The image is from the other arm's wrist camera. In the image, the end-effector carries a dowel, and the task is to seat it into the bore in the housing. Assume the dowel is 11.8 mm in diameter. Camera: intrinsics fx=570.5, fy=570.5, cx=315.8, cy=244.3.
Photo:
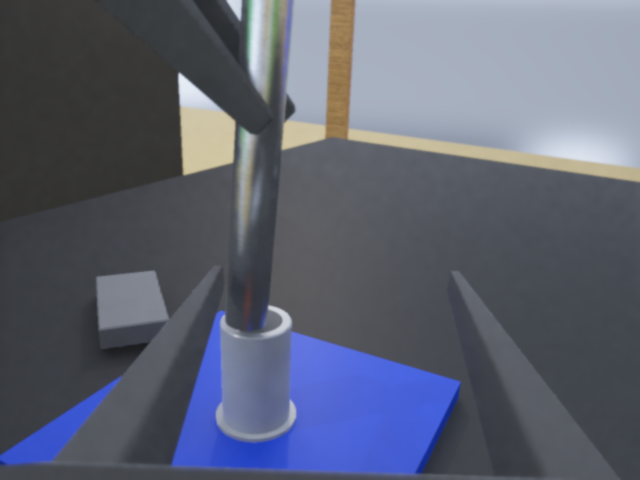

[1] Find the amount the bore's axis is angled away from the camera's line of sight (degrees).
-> 62
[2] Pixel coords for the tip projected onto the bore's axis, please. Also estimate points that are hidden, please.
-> (256, 310)
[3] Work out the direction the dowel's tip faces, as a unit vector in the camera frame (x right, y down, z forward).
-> [-0.11, 0.92, 0.37]
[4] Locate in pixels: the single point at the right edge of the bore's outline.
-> (282, 319)
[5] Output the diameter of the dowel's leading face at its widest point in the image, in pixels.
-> 42
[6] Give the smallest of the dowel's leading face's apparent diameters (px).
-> 21
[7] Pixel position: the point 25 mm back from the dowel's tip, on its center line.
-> (251, 236)
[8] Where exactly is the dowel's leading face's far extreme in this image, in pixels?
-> (246, 309)
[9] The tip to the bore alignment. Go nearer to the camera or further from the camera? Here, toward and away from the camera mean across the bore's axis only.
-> further
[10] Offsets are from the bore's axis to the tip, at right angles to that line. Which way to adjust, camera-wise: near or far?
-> Far.
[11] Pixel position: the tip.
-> (246, 320)
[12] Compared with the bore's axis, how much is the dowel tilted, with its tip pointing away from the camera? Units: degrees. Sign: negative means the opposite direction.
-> 1
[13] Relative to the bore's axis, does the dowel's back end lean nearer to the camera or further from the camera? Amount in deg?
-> 1° nearer
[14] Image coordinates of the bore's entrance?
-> (256, 320)
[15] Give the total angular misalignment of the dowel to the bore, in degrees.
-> 4
